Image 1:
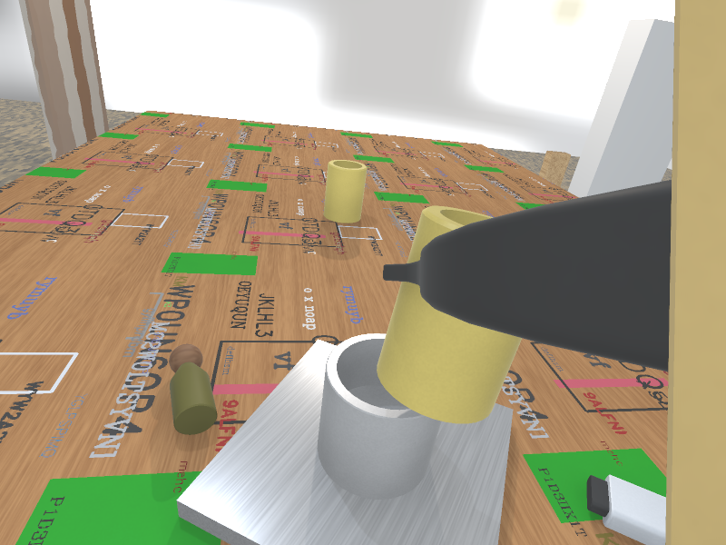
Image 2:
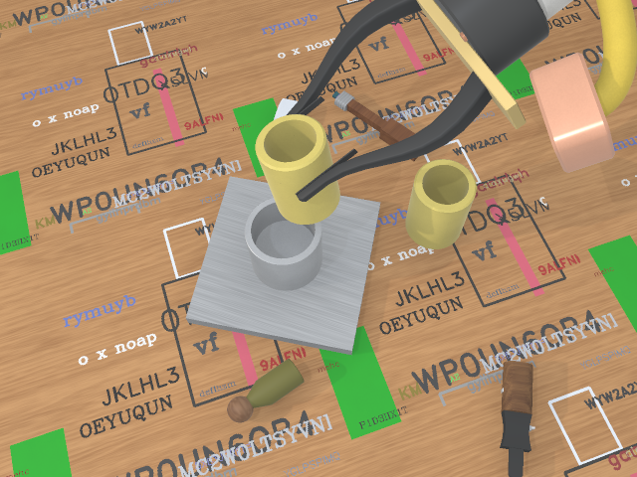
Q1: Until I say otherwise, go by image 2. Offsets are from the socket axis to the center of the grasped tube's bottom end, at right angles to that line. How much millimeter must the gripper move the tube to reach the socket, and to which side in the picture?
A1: 17 mm to the left

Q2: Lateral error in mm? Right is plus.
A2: 17 mm

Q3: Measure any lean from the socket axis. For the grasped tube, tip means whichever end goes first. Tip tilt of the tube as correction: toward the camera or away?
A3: As correction, the tip should be tilted 6° away from the camera.

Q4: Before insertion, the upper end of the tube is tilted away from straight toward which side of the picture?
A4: Left

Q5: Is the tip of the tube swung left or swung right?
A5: It's swung right.

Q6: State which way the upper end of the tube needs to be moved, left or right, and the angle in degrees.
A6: Right, 8 degrees

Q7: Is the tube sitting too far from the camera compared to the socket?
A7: Yes

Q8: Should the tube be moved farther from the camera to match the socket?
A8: No

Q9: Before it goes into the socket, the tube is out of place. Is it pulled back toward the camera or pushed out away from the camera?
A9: Pushed out
